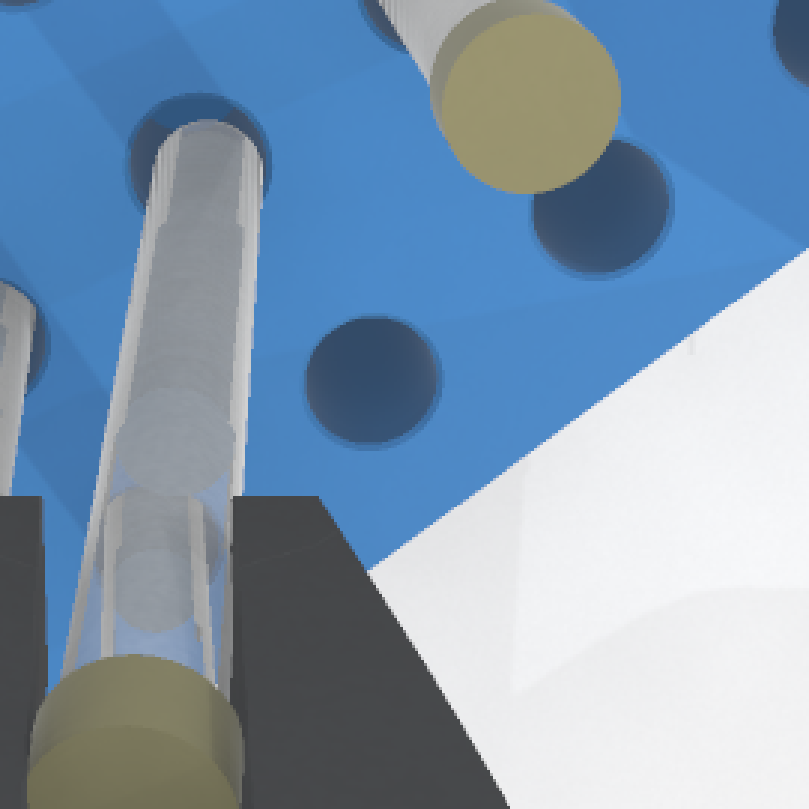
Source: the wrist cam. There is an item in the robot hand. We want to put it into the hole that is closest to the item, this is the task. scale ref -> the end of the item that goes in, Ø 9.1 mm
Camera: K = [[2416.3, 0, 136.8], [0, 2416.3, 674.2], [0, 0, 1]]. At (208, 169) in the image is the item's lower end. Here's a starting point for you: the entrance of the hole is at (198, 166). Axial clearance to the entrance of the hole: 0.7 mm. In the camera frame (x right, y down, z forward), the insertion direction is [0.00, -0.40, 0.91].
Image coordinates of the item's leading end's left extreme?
(160, 168)

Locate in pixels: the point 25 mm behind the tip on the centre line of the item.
(195, 277)

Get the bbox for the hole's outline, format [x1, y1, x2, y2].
[130, 97, 266, 234]

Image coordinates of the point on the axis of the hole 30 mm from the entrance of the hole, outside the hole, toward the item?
(207, 253)

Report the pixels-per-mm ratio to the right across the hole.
11.8

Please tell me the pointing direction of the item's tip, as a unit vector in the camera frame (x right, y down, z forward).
[0.07, -0.50, 0.86]

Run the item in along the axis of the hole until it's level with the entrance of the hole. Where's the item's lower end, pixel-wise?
(208, 168)

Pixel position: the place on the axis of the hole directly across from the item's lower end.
(198, 168)

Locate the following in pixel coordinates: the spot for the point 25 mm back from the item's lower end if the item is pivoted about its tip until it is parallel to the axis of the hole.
(217, 241)

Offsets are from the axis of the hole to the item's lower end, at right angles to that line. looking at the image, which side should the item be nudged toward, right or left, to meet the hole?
left

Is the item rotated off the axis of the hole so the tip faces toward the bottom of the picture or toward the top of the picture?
Up

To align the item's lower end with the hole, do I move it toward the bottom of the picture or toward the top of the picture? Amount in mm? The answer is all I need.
0.1 mm up
